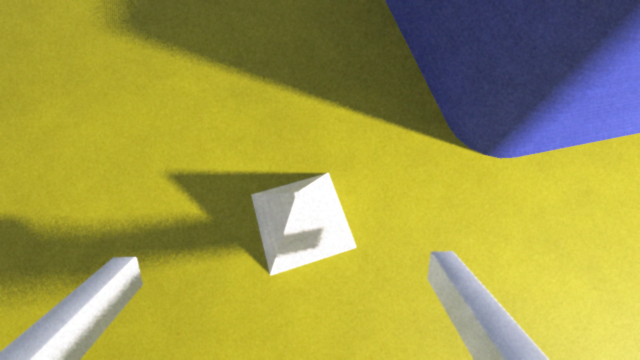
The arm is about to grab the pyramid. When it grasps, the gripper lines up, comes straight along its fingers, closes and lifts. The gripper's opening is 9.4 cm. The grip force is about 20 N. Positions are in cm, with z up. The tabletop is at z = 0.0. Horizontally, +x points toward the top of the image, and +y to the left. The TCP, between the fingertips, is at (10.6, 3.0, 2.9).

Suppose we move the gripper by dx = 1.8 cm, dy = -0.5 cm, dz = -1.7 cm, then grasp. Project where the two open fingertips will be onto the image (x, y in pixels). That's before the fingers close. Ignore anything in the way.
(186, 231) and (418, 227)

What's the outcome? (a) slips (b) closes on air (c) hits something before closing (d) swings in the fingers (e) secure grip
a

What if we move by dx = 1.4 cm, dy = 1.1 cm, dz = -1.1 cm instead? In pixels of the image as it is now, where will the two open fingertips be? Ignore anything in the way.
(135, 238) and (383, 234)

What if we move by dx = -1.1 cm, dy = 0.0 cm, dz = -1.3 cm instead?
(151, 311) and (421, 305)

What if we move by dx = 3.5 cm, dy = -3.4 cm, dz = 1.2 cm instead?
(248, 158) and (523, 155)
